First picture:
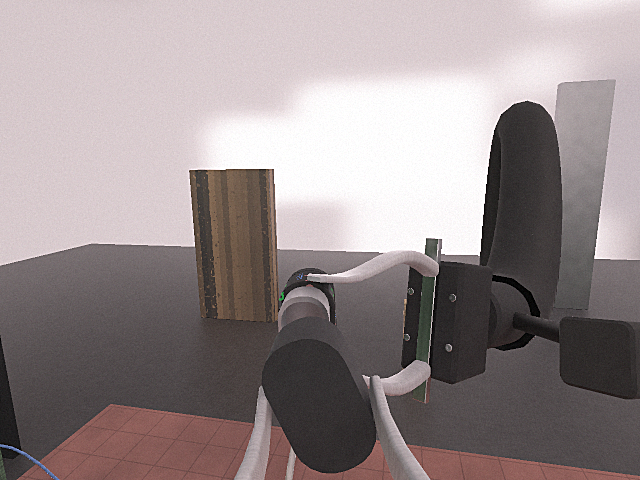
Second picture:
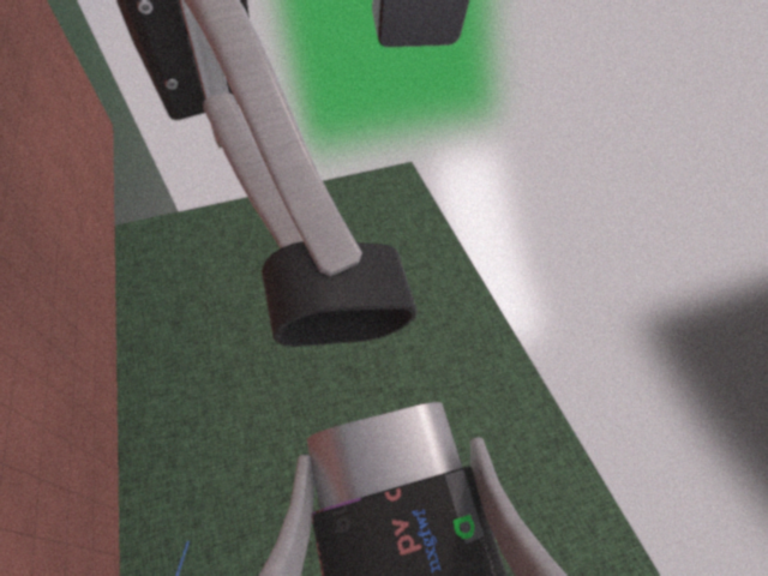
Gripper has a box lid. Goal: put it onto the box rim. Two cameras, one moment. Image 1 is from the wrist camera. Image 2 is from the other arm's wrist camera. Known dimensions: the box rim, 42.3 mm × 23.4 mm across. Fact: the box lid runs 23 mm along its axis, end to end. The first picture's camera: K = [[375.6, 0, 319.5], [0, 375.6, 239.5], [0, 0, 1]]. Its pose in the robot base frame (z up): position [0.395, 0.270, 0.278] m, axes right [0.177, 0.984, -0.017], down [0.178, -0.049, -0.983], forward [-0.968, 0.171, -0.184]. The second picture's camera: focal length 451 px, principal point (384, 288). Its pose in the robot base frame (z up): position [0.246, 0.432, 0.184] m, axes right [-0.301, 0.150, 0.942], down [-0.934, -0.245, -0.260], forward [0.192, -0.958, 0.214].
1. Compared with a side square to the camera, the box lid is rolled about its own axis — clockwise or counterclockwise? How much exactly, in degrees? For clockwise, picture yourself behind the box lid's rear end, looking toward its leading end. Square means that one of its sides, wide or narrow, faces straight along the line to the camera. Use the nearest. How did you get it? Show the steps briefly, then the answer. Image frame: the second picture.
Across its leading end, its midline runs from (276, 331) to (409, 323)
Square to the camera, that would run from (274, 346) to (421, 308)
So it's rolled about 30° counterclockwise
Final answer: 30 degrees counterclockwise
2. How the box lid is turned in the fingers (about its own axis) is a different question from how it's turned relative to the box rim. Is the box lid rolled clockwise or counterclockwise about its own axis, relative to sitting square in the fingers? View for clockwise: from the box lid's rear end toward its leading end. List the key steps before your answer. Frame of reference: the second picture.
Across its leading end, its midline runs from (276, 331) to (409, 323)
Square in the fingers, that would run from (272, 342) to (419, 313)
So it's rolled about 21° counterclockwise
Final answer: Counterclockwise
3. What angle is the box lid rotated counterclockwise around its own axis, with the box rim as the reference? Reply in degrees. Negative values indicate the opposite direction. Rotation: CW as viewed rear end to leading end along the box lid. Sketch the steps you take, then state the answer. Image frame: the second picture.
Across its leading end, its midline runs from (276, 331) to (409, 323)
Matched to the box rim, that would run from (272, 342) to (419, 312)
So it's rolled about 22° counterclockwise
Final answer: 22
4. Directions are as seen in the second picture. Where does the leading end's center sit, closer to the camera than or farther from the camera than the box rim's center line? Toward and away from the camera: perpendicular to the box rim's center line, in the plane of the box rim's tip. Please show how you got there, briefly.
The second picture: leading end at (349, 327), box rim at (375, 422)
The first picture: leading end at (321, 374), box rim at (304, 341)
Let g be the gap along the axis, d the offset away from the second picture's camera, and s the offset to the right in the second picture
s ≈ -0.8 mm
In the second picture it looks 29.9 mm out along the axis: 0.99 g - 0.14 d = 29.9
In the first picture it looks 8.6 mm across the axis (right is positive): -1.0 d - 0.1 s = 8.6
Solving: g = 29.0 mm, d = -8.5 mm
Final answer: Closer
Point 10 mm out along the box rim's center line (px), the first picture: (303, 350)
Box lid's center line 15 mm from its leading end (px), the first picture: (319, 395)
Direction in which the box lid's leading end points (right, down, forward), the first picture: [0.03, -0.12, 0.99]
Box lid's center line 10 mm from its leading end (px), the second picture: (341, 298)
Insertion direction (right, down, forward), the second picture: [0.26, 0.88, -0.40]
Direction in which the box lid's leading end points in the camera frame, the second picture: [0.26, 0.88, -0.40]
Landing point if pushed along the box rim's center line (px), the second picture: (372, 419)
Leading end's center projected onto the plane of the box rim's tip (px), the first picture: (323, 344)
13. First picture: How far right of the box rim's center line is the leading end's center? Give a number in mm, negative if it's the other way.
8.6
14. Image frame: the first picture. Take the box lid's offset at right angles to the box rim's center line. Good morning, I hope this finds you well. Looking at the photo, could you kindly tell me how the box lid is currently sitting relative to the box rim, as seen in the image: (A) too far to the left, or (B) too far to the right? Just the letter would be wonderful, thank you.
B
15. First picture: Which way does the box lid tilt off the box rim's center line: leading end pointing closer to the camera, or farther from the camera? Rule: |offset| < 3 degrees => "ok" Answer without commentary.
ok
